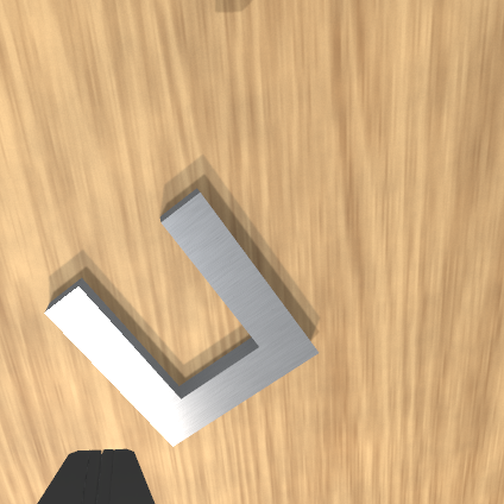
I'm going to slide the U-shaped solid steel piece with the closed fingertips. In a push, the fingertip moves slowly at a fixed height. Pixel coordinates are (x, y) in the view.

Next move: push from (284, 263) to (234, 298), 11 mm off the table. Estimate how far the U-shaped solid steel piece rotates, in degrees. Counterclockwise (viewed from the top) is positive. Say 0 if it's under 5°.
0
